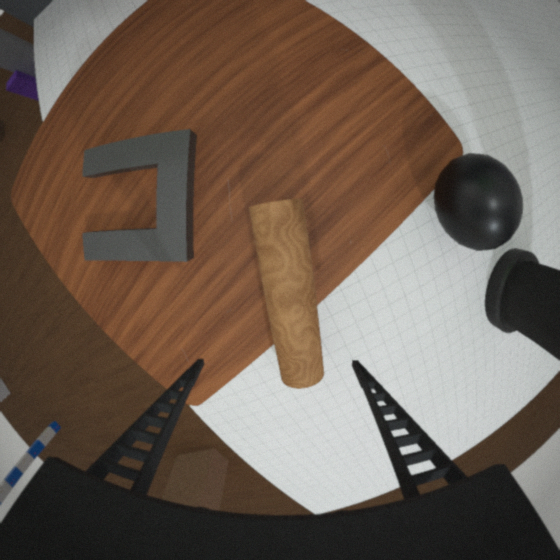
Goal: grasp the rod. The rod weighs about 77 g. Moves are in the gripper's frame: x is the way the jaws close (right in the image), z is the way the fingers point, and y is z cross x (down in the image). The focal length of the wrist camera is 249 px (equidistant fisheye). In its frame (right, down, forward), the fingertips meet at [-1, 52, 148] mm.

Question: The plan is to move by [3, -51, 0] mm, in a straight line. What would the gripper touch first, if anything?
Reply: Nothing

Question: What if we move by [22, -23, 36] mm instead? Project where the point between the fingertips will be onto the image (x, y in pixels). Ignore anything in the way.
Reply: [308, 308]

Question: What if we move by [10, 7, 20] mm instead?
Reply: [292, 357]
